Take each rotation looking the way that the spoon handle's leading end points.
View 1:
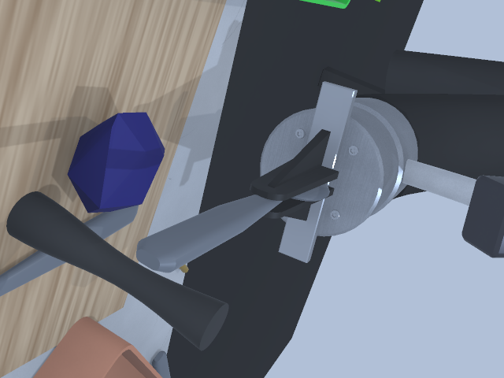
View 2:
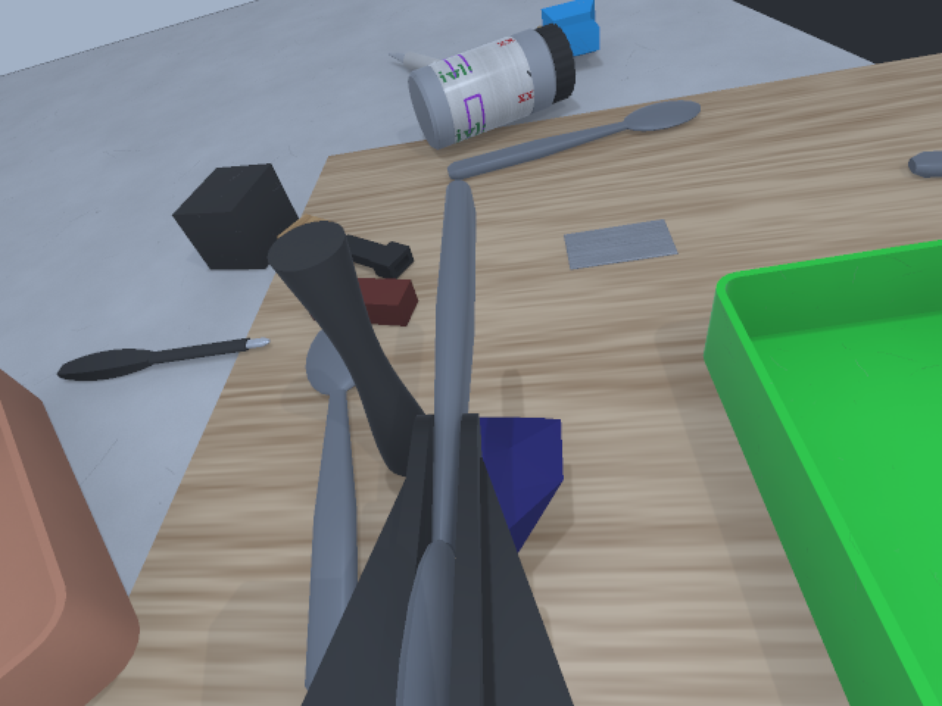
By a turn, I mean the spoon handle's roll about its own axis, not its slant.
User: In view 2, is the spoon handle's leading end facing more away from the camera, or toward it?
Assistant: away

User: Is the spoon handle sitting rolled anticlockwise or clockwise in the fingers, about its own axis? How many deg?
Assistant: anticlockwise, 7.3 degrees
